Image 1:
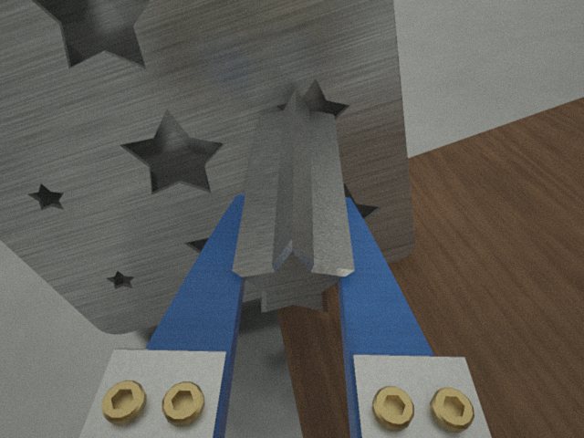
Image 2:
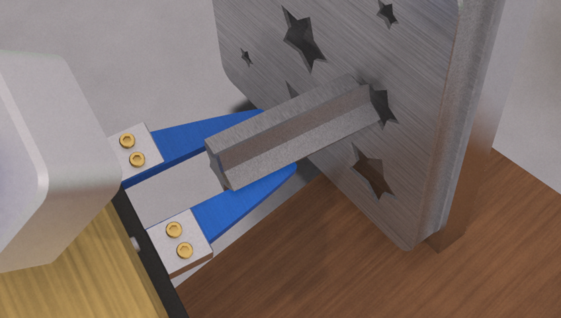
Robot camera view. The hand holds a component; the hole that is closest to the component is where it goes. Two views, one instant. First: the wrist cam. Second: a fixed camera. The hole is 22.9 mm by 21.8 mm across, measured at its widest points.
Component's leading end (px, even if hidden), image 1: (296, 124)
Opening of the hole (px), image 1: (312, 117)
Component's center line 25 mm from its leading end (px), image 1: (295, 171)
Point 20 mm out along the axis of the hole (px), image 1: (323, 149)
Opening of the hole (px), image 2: (377, 105)
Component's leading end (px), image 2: (364, 99)
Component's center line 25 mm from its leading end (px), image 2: (307, 126)
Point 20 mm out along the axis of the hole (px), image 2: (336, 131)
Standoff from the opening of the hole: 1.9 mm
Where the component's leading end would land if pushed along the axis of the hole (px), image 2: (368, 97)
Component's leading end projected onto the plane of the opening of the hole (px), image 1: (296, 121)
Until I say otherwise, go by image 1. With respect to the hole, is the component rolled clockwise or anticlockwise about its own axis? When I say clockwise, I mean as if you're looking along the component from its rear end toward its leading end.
Anticlockwise
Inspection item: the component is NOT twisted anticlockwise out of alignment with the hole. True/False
False
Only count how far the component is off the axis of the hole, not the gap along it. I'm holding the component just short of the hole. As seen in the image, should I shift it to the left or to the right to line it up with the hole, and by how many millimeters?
To the right, 5.3 mm
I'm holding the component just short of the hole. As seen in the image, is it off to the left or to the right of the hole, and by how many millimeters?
To the left, 5.3 mm
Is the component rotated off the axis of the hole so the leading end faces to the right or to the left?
Right
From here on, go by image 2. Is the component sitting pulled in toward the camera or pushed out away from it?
Pushed out away from the camera, 2.8 mm.
